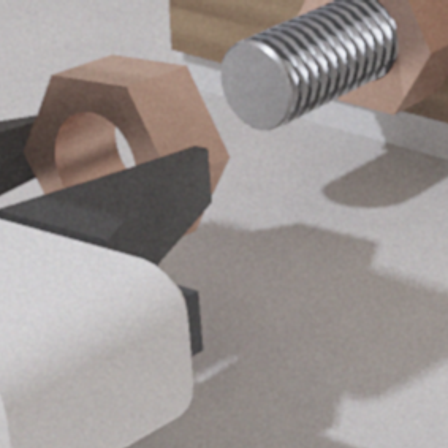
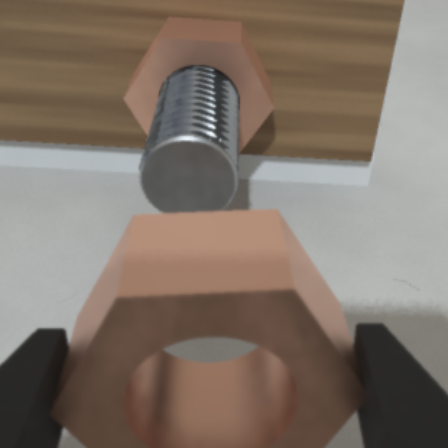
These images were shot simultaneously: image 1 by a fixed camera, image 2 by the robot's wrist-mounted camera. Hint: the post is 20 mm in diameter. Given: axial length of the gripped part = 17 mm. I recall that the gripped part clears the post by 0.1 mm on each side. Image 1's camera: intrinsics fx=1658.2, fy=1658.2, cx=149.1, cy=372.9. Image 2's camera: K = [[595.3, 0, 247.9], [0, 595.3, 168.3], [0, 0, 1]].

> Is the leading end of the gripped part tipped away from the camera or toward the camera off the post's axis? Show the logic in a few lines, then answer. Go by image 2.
If it were straight, the gripped part would be seen about 44° from end-on
It's seen about 39° from end-on
Its back end leans 44 - 39 = 5° toward the camera, so its leading end points away from the camera
=> away
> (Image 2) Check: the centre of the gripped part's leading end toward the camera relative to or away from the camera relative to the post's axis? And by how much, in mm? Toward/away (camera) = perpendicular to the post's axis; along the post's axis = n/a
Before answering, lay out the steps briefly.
Image 2: leading end at (210, 308), post at (188, 181)
Image 1: leading end at (155, 142), post at (254, 87)
Let g be the gap along the axis, d the offset away from image 2's camera, and s the offset to the right in image 2
s ≈ 5.6 mm
In image 2 it looks 17.4 mm out along the axis: 0.53 g + 0.84 d - 0.04 s = 17.4
In image 1 it looks 1.5 mm across the axis (down is positive): 0.83 d + 0.55 s = 1.5
Solving: g = 36.3 mm, d = -1.9 mm
=> 1.9 mm toward
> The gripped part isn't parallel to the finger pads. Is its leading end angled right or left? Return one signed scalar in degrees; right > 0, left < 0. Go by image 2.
-3
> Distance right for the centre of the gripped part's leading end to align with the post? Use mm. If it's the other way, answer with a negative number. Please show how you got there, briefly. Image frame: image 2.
Leading end at (210, 308), post at (188, 181)
Gap along the axis ≈ 35.8 mm
Pushed straight on, it lands at (218, 176)
Its miss has a component of 29.0 px right
Scale that way ≈ 5.19 px/mm
Offset = 29.0 / 5.19 = 5.6 mm
=> -5.6
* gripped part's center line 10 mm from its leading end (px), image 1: (120, 156)
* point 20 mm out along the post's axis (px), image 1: (189, 117)
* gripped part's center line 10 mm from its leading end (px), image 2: (211, 360)
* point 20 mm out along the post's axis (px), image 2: (179, 245)
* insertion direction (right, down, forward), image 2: [-0.01, -0.51, 0.86]
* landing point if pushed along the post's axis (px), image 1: (275, 85)
